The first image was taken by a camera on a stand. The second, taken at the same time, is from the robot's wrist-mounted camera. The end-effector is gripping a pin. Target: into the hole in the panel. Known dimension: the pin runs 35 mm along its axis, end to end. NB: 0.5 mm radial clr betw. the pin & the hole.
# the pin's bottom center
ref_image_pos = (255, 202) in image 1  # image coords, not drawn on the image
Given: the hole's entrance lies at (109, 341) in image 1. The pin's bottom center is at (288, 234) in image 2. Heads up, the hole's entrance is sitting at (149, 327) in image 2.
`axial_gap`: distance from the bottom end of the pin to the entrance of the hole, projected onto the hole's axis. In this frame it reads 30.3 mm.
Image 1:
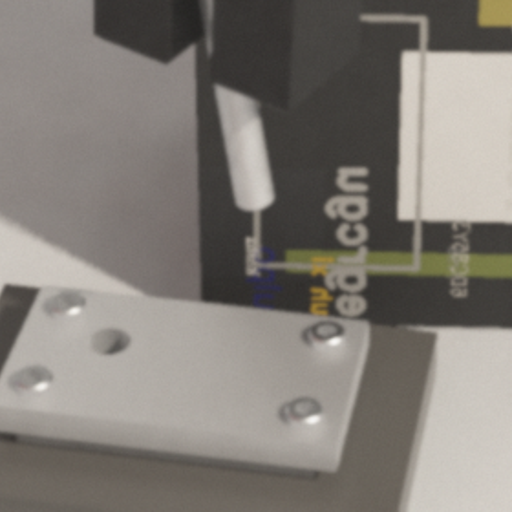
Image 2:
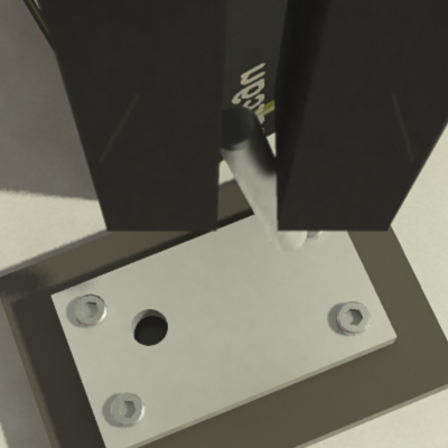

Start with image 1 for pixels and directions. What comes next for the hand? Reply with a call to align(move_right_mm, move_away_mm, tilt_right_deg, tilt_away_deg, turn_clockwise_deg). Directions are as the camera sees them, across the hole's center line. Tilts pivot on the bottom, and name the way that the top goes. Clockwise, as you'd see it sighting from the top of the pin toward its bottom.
align(-21.9, 8.6, 8, -8, 0)
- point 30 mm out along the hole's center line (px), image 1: (101, 175)
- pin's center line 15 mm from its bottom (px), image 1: (238, 108)
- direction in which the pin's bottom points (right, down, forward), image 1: [0.14, 0.92, 0.37]
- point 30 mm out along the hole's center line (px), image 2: (126, 278)
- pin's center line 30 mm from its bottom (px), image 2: (243, 145)
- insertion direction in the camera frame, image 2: [0.06, 0.30, 0.95]
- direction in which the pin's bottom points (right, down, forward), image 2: [0.25, 0.31, 0.92]
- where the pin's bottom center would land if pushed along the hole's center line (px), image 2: (283, 291)
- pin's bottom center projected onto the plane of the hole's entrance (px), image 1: (257, 371)
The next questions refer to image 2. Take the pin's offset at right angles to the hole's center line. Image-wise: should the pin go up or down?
Down
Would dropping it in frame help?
Yes
